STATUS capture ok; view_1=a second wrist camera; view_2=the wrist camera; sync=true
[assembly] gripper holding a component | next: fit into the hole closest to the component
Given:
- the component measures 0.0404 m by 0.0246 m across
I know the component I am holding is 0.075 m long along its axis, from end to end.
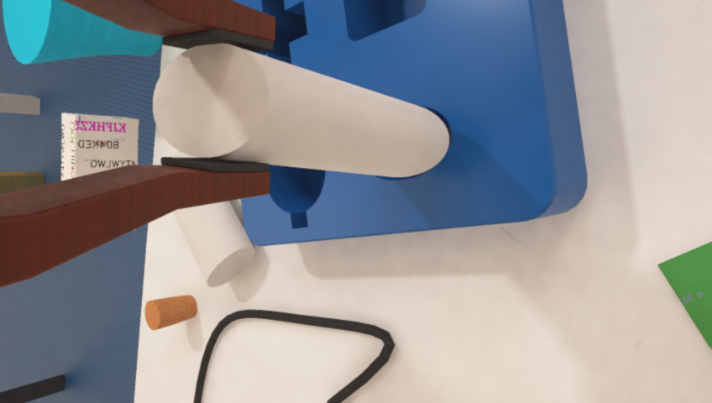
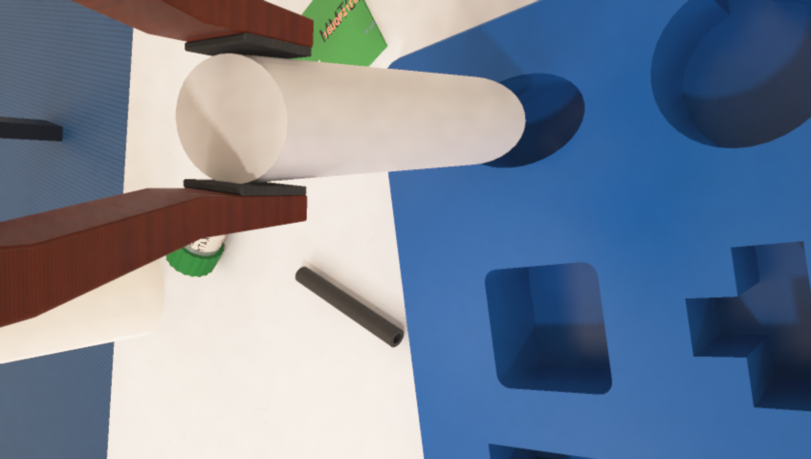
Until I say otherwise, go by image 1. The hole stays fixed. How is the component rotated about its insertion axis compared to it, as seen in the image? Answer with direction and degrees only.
clockwise 14 degrees
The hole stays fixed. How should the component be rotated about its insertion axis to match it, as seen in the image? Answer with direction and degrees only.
counterclockwise 14 degrees
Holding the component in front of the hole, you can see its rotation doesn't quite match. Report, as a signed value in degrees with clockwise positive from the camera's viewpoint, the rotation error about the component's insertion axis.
+14 degrees
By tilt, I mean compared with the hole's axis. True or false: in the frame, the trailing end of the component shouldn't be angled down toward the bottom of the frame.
False
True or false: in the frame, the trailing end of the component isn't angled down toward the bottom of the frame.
True
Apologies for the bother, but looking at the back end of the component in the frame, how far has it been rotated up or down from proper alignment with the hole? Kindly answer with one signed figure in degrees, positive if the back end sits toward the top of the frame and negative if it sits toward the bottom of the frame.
+5°
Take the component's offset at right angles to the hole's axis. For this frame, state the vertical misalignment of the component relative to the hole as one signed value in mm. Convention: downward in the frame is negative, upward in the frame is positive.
+1.1 mm
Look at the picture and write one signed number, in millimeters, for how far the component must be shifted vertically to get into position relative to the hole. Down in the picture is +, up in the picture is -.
+1.1 mm
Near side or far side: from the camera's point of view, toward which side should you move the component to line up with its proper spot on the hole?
Far side
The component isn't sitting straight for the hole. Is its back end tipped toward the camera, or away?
Toward
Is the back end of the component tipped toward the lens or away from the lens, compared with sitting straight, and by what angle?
Toward the lens, 3°
